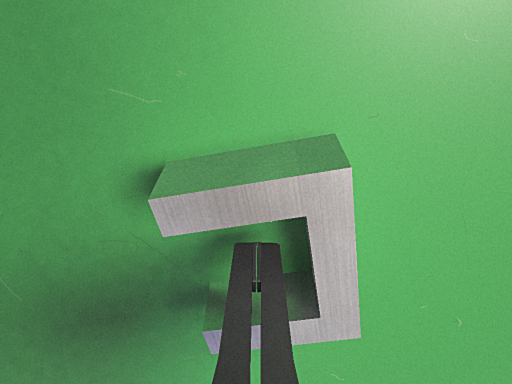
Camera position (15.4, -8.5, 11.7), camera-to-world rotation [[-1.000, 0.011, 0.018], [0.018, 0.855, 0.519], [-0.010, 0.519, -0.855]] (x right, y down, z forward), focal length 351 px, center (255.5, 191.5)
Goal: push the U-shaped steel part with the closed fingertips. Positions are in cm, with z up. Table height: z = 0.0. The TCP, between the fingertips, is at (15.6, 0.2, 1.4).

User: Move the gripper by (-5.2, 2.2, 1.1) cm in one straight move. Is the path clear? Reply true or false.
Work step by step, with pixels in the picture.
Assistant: Path of the gripper's tip: (256, 247) to (393, 309)
Height above the table: 1.4 cm to 2.5 cm
After 1.3 cm, a finger hits the U-shaped steel part at (315, 277).
Answer: false
